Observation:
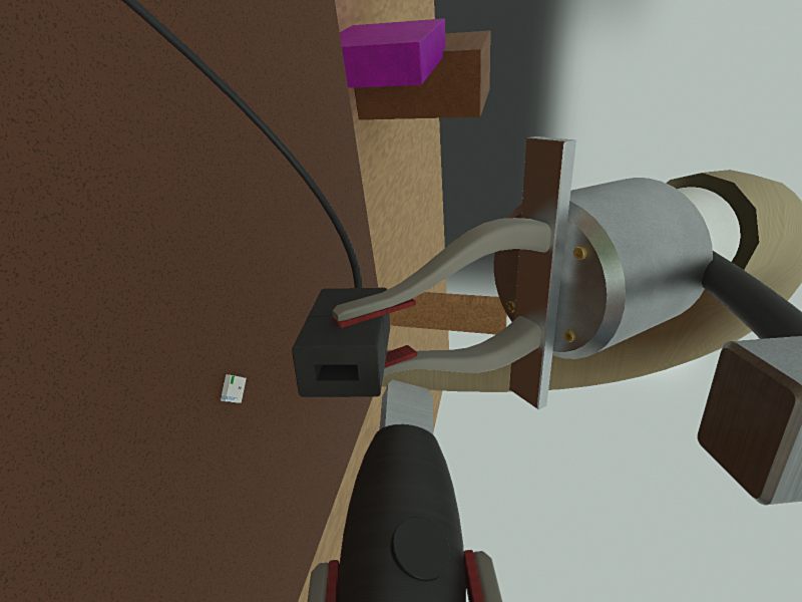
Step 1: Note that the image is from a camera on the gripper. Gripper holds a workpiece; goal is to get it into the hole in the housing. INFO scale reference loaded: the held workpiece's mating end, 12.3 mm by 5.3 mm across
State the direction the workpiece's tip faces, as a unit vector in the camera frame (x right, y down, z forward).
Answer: [0.03, -0.59, 0.81]
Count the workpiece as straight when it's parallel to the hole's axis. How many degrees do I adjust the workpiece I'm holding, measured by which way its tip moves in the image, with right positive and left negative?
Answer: 3.0°
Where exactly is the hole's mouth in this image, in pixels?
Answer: (336, 372)
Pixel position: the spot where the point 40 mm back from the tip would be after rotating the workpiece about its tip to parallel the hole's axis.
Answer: (399, 512)
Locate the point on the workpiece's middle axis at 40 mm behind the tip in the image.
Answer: (403, 536)
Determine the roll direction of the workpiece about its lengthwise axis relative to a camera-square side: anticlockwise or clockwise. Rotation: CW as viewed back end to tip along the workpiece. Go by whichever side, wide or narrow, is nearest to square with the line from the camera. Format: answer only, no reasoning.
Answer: clockwise
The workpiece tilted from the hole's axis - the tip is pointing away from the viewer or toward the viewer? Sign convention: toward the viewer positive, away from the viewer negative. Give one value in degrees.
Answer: +10.5
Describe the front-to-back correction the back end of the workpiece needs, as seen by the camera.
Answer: Leaning toward the camera
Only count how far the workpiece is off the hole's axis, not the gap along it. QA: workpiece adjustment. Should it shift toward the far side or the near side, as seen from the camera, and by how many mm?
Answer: Far side, 4.5 mm
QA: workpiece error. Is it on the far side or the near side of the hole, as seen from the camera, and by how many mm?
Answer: Near side, 4.5 mm
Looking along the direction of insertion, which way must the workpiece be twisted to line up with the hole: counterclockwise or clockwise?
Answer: counterclockwise
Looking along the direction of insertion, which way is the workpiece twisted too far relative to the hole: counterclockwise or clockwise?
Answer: clockwise
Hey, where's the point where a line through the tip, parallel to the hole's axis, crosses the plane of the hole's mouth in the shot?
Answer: (408, 372)
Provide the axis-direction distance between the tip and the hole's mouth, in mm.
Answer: 8.3 mm
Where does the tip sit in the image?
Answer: (407, 389)
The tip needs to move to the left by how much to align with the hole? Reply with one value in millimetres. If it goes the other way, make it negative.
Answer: +20.2
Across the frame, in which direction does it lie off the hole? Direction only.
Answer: right
